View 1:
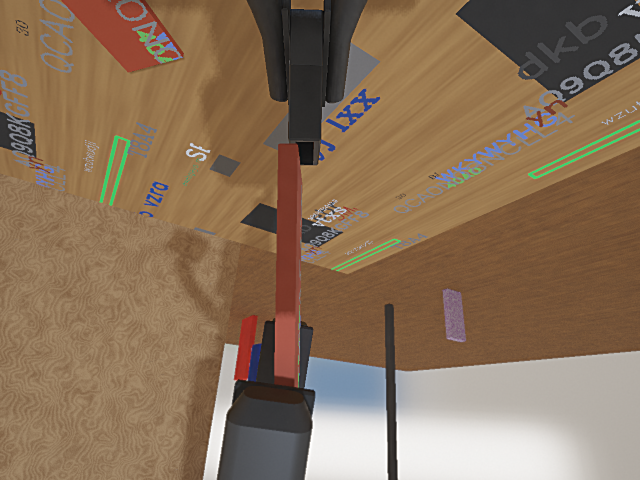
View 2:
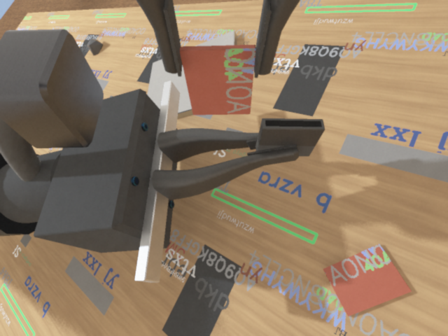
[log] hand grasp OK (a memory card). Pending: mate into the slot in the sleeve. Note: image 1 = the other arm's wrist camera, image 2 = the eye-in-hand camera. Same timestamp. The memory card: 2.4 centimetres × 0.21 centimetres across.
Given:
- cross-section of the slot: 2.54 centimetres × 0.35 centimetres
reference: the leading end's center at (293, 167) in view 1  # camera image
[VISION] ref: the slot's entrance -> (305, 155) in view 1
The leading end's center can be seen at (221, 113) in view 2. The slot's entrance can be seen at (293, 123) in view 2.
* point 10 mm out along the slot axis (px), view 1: (304, 200)
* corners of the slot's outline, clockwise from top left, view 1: (295, 141), (314, 142), (313, 164), (299, 164)
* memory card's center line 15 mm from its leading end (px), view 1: (291, 276)
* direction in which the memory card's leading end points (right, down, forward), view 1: [0.01, -1.00, 0.02]
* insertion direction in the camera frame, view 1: [0.02, -1.00, -0.03]
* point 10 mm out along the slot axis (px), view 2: (299, 108)
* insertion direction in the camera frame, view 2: [-0.02, 0.46, 0.89]
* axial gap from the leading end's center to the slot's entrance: 8.0 mm
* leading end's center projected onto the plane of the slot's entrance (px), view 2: (221, 124)
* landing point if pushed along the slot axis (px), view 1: (294, 108)
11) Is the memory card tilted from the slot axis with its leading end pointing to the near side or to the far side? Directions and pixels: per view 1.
far side
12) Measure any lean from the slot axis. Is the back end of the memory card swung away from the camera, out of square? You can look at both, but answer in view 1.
No
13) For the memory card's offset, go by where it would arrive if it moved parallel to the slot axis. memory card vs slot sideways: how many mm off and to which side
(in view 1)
2.1 mm, left
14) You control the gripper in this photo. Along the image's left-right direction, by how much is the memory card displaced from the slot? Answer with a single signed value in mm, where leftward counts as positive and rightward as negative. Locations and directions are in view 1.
+2.1 mm
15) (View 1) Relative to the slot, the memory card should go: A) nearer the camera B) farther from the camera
B
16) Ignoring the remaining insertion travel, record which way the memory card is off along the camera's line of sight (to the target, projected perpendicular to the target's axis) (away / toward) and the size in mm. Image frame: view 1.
Toward, 32.5 mm
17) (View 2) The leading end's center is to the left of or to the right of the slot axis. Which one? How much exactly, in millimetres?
31.5 mm left
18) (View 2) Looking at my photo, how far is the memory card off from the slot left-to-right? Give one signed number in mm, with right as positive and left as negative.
-31.5 mm
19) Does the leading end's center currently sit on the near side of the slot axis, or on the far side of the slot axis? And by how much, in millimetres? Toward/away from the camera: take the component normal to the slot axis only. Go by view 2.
8.2 mm to the near side
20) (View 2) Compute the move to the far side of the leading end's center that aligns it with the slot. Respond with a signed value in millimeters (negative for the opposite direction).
8.2
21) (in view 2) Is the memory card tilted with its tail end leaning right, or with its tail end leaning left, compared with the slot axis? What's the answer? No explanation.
left
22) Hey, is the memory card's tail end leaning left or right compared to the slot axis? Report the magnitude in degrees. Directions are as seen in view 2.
3° left
